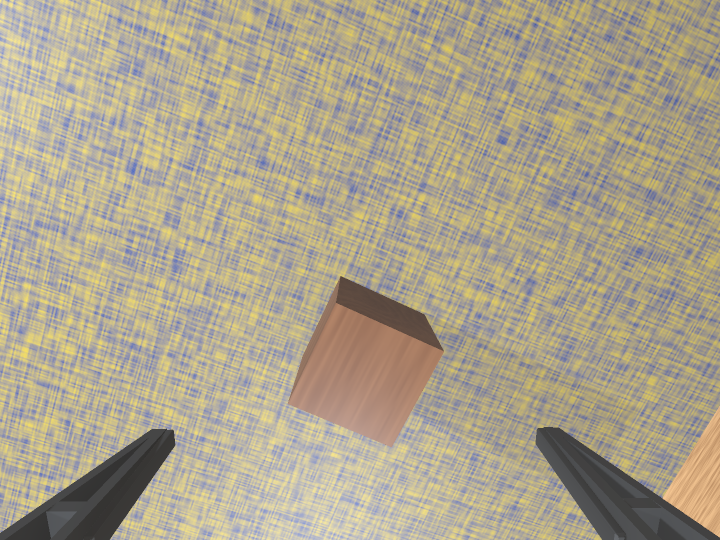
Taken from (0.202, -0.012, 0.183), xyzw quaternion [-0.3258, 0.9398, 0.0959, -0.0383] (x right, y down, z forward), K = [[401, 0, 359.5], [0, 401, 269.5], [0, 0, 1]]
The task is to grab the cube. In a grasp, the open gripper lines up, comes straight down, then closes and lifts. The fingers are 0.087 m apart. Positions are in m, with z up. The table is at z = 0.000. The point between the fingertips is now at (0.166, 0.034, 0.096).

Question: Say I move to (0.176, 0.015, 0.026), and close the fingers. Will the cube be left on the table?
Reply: Yes.

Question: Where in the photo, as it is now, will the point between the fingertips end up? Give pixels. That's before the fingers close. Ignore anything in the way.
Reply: (364, 281)

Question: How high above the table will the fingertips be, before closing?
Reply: 0.026 m
